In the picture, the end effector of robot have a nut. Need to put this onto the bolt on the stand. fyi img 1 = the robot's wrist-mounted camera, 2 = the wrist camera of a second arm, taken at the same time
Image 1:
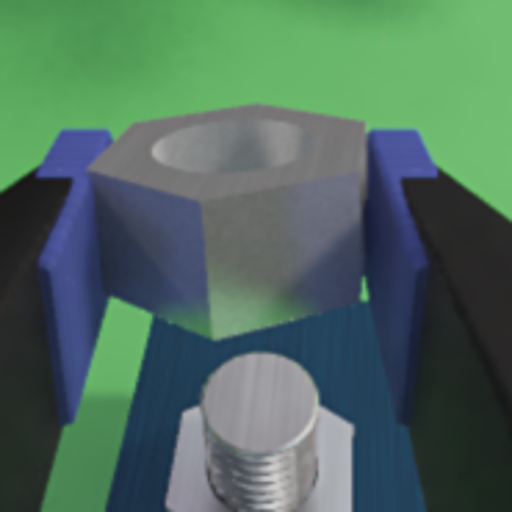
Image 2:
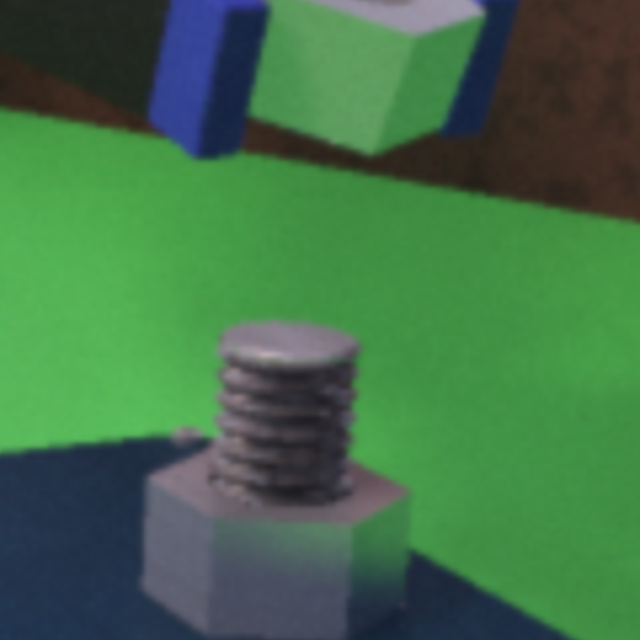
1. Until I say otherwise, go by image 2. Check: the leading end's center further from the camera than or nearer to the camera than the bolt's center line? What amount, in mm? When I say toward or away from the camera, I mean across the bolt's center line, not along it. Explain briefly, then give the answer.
Image 2: leading end at (309, 84), bolt at (290, 337)
Image 1: leading end at (242, 265), bolt at (259, 399)
Let g be the gap along the axis, d the offset away from image 2's camera, and s the offset to the right in image 2
s ≈ 0.4 mm
In image 2 it looks 33.4 mm out along the axis: 0.97 g + 0.24 d = 33.4
In image 1 it looks 17.3 mm out along the axis: 0.54 g - 0.64 d + 0.55 s = 17.3
Solving: g = 33.9 mm, d = 2.0 mm
So: 2.0 mm further
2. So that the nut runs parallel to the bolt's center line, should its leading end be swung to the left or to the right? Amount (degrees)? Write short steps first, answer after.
Leading end at (309, 84)
10 mm back along its center line: (333, 16)
If it were straight, that would be at (315, 7)
The difference has a component of 18.8 px to the right
At about 7.69 px/mm, that's 18.8 / 7.69 = 2.4 mm
Its tail end leans asin(2.4 / 10) = 14° that way, so its leading end points to the left
So: 14 degrees right
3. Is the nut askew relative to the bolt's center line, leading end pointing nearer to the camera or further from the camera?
further
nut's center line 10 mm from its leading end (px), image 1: (237, 195)
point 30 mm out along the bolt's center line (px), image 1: (254, 278)
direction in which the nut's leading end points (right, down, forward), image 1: [0.06, 0.93, 0.37]
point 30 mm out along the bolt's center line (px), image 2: (304, 116)
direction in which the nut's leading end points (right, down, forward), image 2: [-0.32, 0.79, 0.52]
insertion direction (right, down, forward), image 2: [-0.07, 0.95, 0.30]
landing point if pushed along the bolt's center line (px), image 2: (293, 334)
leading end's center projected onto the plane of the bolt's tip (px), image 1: (250, 406)
